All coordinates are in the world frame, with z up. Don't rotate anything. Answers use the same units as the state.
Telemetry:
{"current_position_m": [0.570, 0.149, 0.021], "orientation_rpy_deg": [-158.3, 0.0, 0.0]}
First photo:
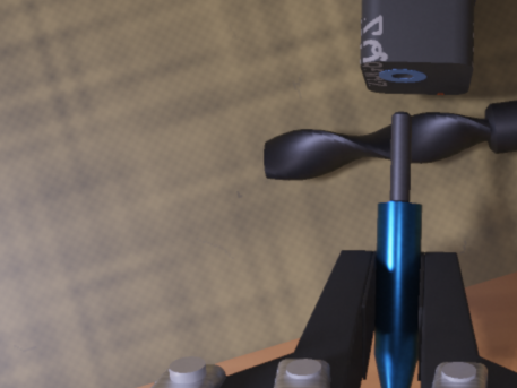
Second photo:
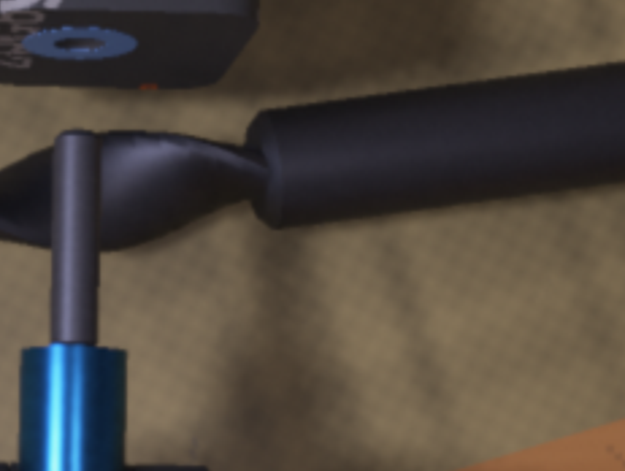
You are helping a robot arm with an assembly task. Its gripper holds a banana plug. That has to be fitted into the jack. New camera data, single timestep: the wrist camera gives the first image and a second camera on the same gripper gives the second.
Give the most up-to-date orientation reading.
[-158.3, 0.0, 0.0]
